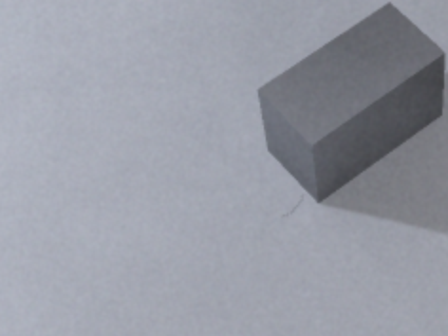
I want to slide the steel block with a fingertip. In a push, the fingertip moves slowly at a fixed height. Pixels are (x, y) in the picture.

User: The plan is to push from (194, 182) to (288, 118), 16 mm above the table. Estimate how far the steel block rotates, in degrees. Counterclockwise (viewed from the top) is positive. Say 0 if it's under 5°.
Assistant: -16
